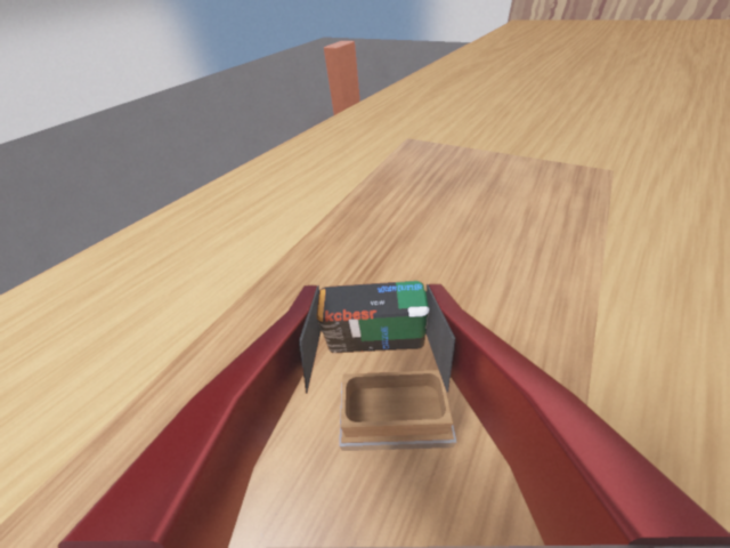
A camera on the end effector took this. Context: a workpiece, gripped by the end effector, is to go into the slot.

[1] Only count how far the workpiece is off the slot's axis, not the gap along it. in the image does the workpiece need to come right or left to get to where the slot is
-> right
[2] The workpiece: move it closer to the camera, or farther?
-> Closer
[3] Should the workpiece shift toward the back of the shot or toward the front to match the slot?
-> Toward the front
